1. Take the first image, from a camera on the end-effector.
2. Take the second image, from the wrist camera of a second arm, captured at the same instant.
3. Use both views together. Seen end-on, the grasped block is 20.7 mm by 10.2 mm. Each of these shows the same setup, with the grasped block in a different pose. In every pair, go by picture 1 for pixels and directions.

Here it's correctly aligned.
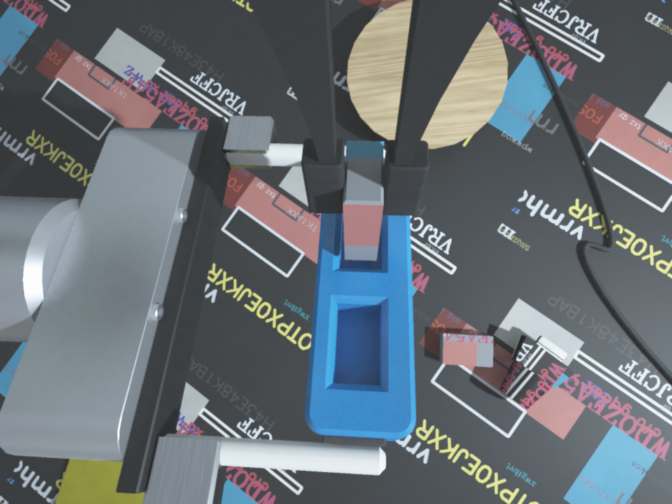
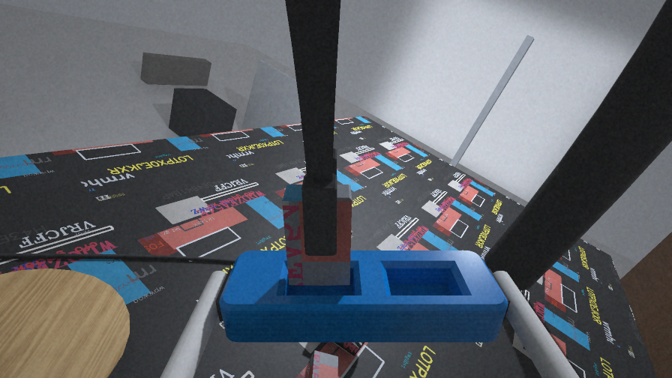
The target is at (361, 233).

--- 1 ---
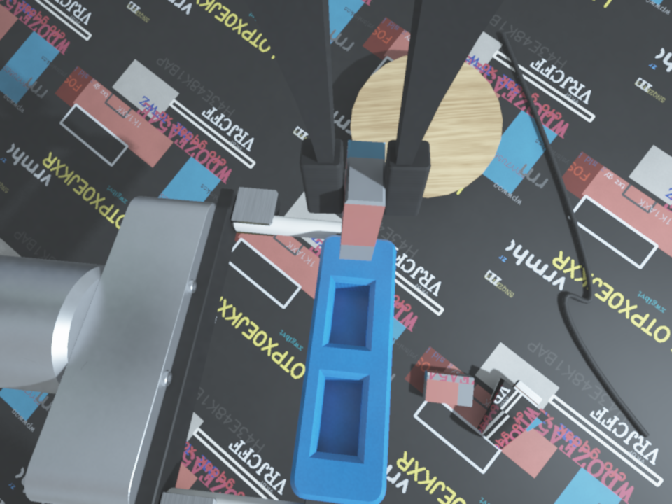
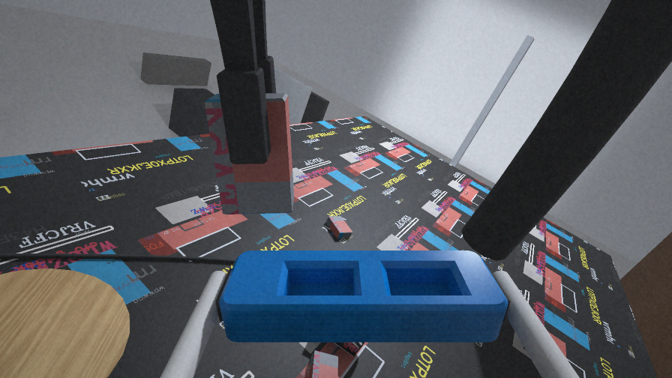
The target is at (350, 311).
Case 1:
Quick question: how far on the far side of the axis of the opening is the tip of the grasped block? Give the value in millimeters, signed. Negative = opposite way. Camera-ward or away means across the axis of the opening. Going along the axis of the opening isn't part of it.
18

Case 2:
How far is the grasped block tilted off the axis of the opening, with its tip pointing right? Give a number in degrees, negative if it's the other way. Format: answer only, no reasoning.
-2

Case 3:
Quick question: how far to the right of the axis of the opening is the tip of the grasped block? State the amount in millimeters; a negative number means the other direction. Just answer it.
0

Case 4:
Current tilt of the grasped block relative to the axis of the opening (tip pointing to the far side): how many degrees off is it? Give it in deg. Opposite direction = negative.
0

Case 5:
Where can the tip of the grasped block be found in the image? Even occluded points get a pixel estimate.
(356, 232)

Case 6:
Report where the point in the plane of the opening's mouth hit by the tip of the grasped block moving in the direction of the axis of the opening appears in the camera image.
(353, 267)

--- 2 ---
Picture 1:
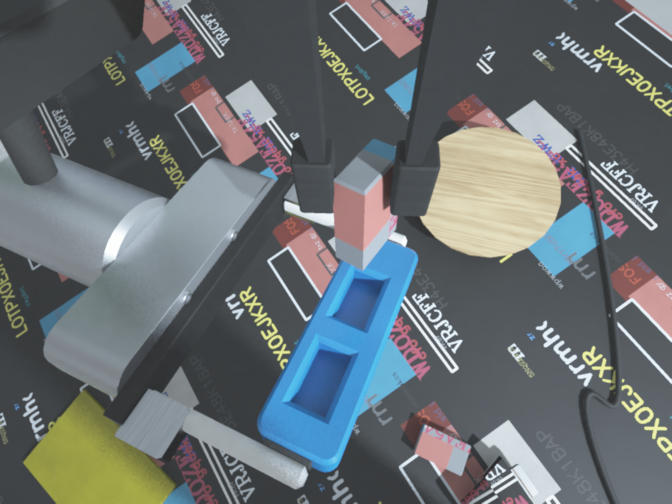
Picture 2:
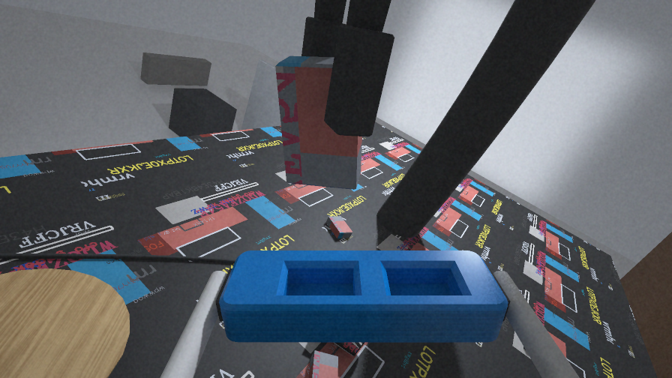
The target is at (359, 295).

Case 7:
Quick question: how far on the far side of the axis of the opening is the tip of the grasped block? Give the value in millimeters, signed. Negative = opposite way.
-2

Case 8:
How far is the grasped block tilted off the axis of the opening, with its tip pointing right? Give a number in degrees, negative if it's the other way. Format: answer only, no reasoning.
4

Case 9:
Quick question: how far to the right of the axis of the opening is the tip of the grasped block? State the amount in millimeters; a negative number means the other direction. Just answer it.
-1

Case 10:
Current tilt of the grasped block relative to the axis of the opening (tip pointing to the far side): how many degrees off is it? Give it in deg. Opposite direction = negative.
-1

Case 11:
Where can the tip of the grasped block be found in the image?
(366, 244)

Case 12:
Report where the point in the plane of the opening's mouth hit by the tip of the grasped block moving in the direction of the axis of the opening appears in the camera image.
(357, 300)

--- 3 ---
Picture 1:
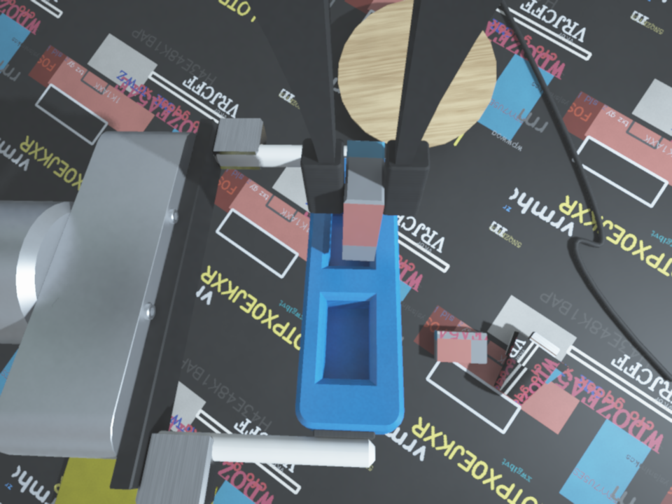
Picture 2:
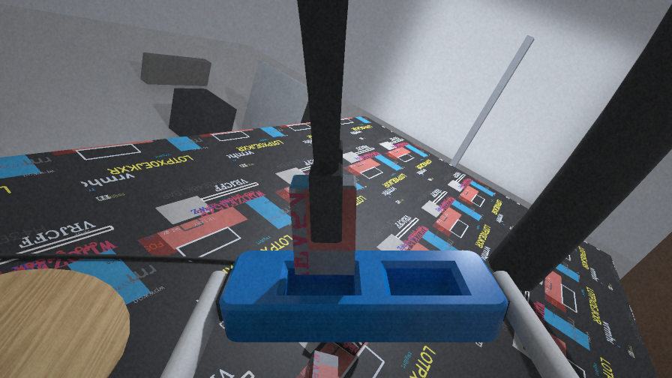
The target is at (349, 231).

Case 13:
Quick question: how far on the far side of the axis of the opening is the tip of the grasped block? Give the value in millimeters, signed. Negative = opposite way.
-2

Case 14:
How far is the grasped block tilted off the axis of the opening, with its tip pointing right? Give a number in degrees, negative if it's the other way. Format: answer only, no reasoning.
-2

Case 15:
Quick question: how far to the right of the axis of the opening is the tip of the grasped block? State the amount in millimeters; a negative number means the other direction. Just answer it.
3

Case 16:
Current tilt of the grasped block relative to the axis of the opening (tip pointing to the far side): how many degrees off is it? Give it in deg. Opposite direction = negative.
0

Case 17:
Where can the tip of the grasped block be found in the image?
(358, 233)

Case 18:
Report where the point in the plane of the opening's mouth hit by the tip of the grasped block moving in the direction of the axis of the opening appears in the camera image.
(358, 236)

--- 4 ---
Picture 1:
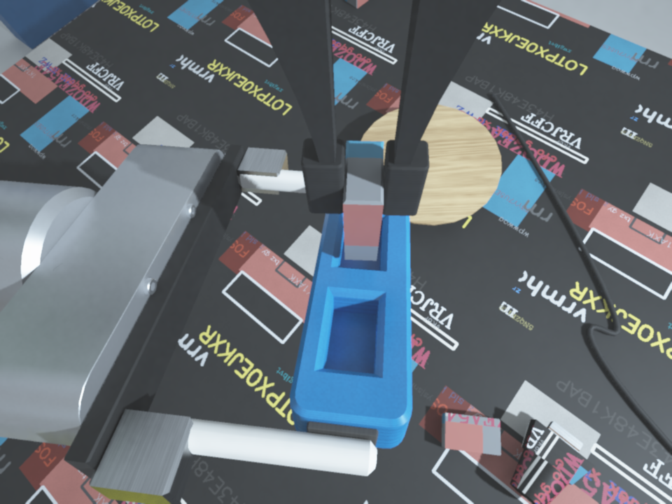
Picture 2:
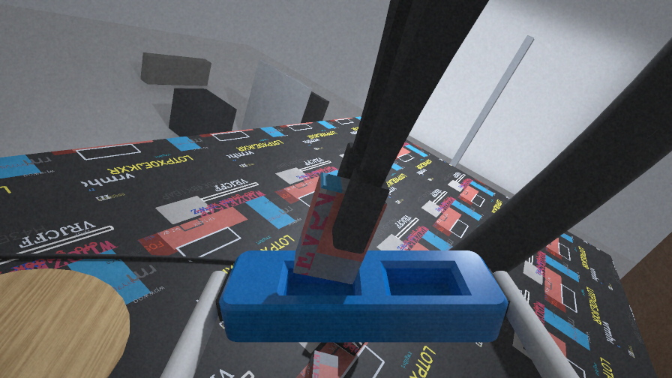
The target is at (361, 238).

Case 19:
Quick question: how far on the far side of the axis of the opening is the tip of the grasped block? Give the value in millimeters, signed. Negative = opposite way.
-1

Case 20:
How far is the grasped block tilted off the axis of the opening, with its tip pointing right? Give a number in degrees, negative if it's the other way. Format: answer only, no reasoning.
0

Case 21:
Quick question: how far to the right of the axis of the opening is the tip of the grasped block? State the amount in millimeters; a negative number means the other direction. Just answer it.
0

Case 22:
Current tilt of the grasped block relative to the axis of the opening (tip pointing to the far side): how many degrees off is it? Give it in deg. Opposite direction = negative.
17

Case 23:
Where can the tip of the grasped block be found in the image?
(361, 233)

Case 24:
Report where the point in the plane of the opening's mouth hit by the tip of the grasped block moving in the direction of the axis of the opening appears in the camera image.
(361, 240)
